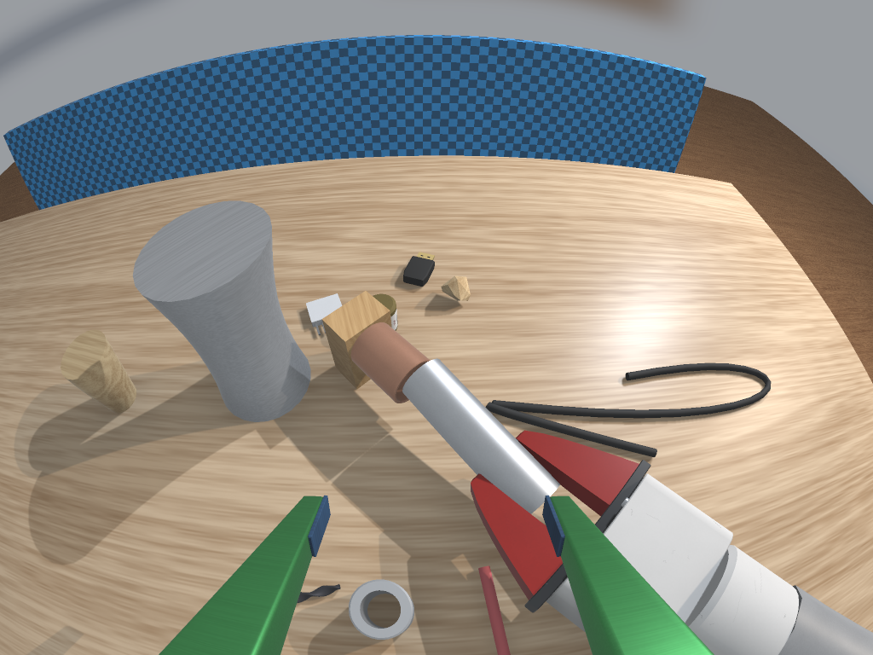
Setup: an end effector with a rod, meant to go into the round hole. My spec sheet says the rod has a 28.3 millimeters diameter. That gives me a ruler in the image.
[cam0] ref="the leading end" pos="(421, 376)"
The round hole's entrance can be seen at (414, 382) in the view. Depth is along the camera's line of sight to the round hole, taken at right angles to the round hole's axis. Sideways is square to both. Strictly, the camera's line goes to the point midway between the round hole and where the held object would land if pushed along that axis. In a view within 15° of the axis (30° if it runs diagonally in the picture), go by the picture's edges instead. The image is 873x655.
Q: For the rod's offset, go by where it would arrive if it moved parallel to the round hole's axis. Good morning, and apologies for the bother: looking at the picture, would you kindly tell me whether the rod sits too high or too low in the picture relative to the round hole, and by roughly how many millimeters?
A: Too high, by 5.4 mm
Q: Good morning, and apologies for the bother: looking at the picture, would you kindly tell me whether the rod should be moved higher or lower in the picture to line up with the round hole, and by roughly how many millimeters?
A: Lower, by 5.4 mm
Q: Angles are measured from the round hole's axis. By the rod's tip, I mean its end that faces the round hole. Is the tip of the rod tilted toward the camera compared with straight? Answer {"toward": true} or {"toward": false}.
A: {"toward": true}
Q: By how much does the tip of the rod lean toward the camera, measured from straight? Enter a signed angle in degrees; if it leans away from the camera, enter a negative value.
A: 5°
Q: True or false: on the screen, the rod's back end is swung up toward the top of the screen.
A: False
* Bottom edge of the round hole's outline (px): (398, 401)
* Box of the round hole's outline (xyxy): [396, 362, 431, 401]
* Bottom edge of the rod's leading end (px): (403, 393)
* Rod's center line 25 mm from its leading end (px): (450, 408)
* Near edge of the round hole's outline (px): (406, 375)
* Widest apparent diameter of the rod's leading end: 49 px
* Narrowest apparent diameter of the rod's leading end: 16 px
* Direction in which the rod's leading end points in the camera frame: [-0.65, -0.66, 0.38]
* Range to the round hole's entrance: 24.3 cm
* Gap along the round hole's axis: 2.0 mm
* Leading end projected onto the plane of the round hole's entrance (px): (419, 374)
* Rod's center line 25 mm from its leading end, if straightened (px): (453, 404)
